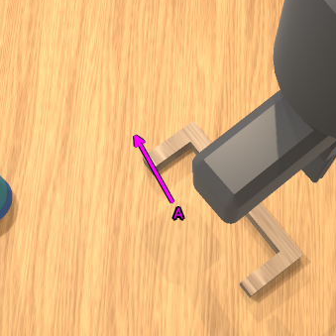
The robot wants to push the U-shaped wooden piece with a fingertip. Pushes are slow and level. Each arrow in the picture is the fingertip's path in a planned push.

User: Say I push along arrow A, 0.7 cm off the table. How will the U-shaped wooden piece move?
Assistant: It slides, and turns clockwise by about 15° (seen from above).
